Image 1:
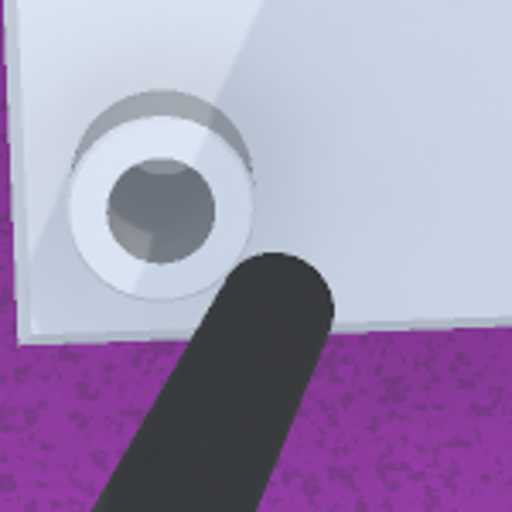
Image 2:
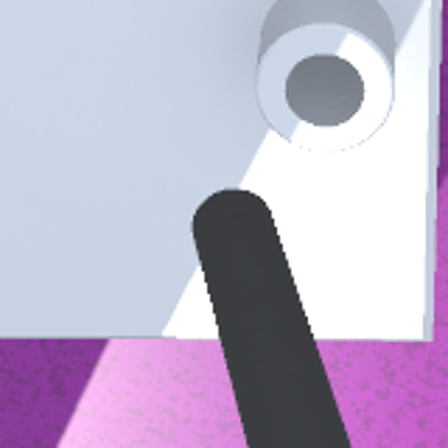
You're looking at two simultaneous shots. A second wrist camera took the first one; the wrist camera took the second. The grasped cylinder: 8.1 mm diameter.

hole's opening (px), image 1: x=161, y=211
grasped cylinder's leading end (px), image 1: x=276, y=308
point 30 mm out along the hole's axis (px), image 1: x=157, y=313
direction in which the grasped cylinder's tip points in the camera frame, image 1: [0.13, -0.21, 0.97]
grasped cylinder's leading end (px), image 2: x=232, y=225
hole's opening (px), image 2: x=324, y=91
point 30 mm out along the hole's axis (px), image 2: x=315, y=229
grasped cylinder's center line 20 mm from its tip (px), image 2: x=263, y=327
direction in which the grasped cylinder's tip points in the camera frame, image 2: [-0.21, -0.57, 0.80]
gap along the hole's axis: 29.6 mm
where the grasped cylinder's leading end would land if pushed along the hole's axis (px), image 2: x=251, y=90
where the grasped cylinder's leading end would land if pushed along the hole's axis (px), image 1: x=260, y=208
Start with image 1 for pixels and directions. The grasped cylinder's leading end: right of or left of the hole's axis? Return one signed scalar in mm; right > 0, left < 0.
8.2
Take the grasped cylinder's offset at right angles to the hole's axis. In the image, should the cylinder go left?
Yes
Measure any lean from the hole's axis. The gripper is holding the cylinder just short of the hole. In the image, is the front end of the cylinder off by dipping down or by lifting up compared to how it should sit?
up
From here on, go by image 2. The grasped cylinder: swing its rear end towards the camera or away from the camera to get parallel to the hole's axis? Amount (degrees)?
4.5° away
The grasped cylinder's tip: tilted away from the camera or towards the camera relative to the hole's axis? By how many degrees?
4.5° away
